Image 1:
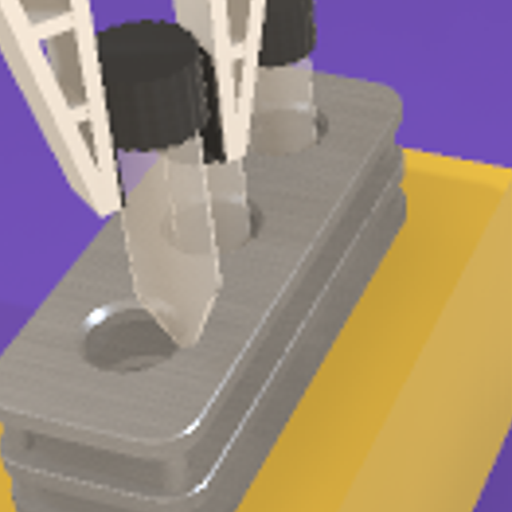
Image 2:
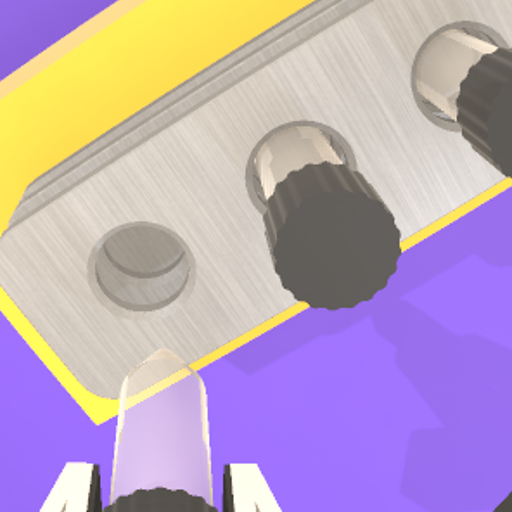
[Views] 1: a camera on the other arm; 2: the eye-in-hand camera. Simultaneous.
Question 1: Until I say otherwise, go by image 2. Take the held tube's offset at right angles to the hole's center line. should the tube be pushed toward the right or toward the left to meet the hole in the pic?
toward the left
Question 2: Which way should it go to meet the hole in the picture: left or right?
Left
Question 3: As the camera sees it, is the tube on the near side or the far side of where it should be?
the far side
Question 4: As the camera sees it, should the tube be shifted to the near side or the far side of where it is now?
the near side
